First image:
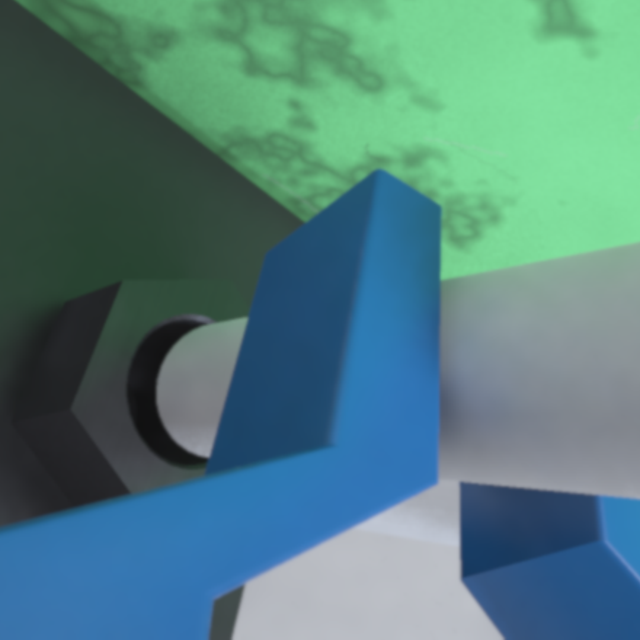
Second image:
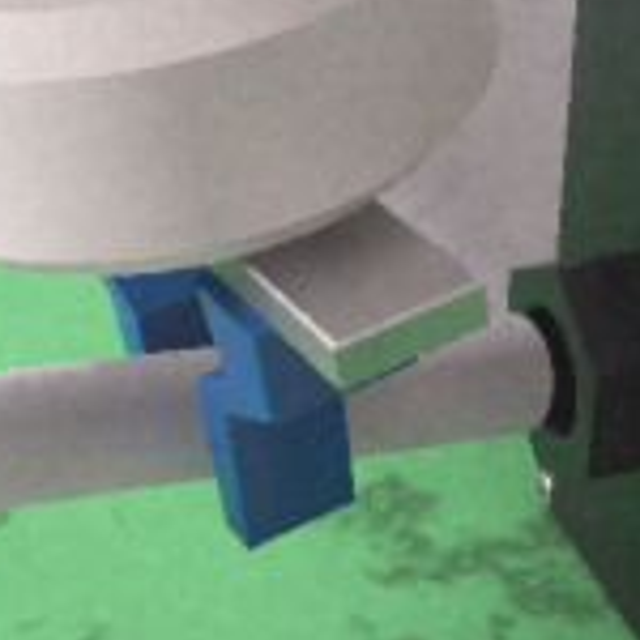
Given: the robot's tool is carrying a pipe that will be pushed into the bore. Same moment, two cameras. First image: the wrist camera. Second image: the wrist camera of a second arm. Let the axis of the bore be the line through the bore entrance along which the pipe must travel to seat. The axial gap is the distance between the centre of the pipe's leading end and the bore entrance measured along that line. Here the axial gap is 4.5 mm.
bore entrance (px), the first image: [195, 390]
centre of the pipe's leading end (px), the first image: [222, 389]
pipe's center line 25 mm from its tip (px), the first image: [324, 384]
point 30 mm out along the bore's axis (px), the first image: [362, 353]
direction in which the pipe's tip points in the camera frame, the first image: [-0.66, 0.16, 0.73]
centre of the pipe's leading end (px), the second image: [515, 374]
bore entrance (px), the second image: [546, 373]
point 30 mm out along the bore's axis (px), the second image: [352, 411]
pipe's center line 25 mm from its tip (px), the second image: [369, 392]
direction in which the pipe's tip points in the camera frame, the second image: [0.89, -0.14, 0.44]
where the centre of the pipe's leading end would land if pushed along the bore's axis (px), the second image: [544, 368]
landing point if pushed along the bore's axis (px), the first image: [200, 394]
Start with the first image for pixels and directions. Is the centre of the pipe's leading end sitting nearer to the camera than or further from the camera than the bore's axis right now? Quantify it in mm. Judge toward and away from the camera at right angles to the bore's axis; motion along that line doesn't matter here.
1 mm further
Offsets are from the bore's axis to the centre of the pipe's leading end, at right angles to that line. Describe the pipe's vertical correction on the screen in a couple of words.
Move it up
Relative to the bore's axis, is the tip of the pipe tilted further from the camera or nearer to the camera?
further
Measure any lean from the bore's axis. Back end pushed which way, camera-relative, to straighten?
Away from the camera.
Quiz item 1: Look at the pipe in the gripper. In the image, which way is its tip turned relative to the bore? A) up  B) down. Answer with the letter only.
A
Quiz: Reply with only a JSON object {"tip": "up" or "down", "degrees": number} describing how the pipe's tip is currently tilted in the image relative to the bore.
{"tip": "up", "degrees": 4}
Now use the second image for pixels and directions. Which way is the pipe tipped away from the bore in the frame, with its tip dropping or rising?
dropping
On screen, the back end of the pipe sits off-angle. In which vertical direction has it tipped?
Up
